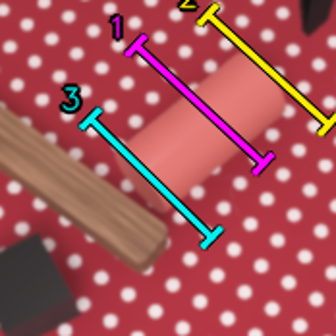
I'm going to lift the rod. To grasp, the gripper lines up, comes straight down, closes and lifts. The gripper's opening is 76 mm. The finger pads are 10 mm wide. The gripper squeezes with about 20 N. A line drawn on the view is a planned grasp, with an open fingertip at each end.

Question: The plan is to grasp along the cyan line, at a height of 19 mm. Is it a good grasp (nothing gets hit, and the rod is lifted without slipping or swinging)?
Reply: Yes
